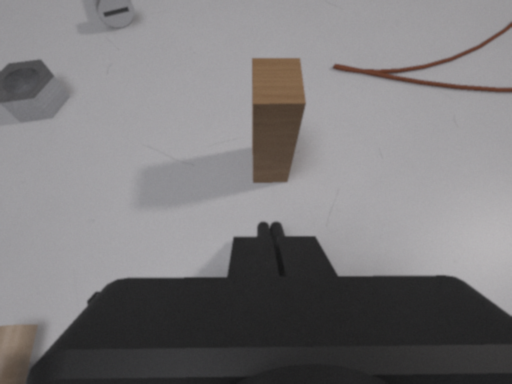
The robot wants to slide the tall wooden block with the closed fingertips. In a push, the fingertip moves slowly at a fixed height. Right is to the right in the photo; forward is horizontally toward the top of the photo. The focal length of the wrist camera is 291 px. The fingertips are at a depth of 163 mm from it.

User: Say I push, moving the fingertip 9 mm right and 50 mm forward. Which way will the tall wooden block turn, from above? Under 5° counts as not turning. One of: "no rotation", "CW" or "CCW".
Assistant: CCW

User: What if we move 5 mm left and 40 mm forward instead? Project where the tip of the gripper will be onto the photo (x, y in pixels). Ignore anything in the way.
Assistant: [260, 176]

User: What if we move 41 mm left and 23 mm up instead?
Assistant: [187, 224]
